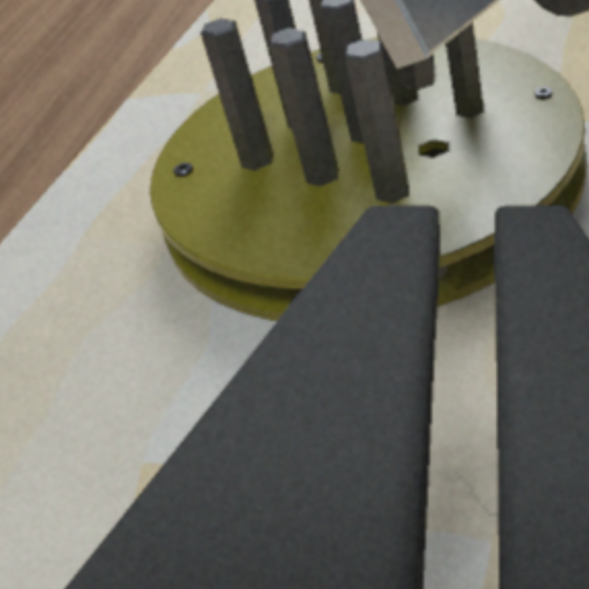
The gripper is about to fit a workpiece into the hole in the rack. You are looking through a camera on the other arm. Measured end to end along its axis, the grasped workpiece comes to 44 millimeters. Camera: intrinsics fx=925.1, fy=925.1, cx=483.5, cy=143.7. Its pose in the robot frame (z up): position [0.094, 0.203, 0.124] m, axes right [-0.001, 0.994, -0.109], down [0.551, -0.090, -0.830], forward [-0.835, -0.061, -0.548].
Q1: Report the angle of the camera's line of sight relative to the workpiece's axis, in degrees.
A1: 59°

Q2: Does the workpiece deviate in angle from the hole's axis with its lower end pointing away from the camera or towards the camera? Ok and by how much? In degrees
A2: away, 2°

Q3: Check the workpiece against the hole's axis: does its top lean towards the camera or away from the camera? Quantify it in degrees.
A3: towards, 2°

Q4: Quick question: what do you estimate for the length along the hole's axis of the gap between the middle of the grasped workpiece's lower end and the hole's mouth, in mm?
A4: 18.3 mm

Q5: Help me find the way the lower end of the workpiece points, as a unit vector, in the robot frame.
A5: [-0.03, -0.04, -1.00]

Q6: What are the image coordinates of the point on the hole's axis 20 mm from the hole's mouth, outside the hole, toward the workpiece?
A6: (420, 69)

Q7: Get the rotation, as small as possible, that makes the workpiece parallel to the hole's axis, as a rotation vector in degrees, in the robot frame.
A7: [3, -2, 0]

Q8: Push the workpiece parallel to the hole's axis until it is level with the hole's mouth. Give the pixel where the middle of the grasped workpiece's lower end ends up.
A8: (431, 154)

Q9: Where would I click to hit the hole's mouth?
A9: (433, 148)

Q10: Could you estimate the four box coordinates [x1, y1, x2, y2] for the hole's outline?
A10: [417, 138, 449, 158]

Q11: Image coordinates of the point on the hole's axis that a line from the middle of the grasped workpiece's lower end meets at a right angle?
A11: (421, 76)

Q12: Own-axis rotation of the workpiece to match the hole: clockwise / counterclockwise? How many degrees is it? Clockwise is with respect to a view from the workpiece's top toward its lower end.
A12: counterclockwise, 5°

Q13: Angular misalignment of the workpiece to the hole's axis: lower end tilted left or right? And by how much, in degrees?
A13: left, 2°

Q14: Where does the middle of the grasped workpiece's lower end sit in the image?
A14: (419, 82)

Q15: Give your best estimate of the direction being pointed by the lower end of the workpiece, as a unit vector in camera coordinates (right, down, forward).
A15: [0.06, 0.82, 0.57]

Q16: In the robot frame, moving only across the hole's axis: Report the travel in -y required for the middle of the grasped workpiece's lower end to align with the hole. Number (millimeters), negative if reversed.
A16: -0.4

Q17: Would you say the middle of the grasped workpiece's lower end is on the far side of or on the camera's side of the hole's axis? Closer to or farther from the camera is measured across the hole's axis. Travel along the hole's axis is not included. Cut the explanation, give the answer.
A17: camera's side

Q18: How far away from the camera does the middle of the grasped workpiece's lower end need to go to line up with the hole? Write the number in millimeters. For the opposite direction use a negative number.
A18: 2.2

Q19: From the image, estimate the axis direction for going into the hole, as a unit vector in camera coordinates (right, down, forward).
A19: [0.11, 0.83, 0.55]
